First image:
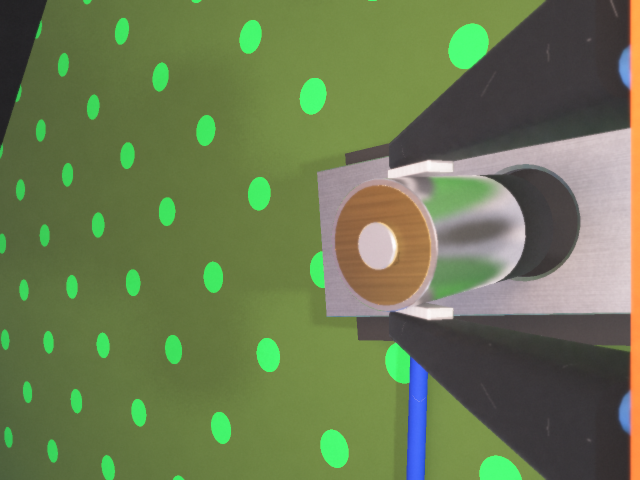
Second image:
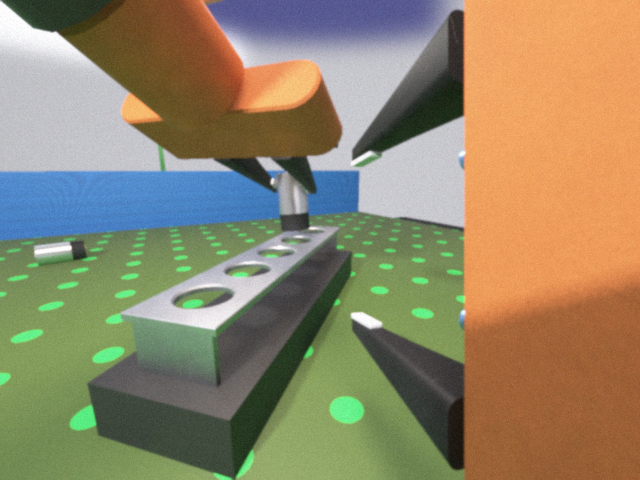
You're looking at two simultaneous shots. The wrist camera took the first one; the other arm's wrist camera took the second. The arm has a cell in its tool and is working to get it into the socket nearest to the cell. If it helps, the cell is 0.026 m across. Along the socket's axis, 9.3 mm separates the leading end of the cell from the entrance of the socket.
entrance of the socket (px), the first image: [520, 222]
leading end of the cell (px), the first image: [503, 226]
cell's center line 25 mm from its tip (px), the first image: [449, 234]
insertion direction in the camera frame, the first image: [0.67, 0.00, 0.74]
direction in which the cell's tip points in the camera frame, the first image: [0.69, -0.09, 0.72]
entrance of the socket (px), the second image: [296, 239]
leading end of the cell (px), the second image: [295, 229]
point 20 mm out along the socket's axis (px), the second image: [296, 217]
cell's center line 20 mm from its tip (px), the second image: [293, 207]
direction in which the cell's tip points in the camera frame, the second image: [0.08, 0.98, 0.17]
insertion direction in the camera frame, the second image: [0.00, 0.97, 0.23]
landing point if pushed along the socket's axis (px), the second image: [295, 239]
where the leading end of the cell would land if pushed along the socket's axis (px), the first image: [519, 226]
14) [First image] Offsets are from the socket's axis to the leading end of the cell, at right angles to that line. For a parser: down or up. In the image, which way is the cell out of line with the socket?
down
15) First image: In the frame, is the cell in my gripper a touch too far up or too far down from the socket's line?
down
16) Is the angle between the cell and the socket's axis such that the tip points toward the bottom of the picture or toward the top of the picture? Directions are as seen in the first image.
up
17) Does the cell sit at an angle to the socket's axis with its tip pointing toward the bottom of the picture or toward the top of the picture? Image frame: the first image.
up
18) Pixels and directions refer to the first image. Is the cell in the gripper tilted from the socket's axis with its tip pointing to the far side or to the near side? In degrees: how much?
1 degree to the near side
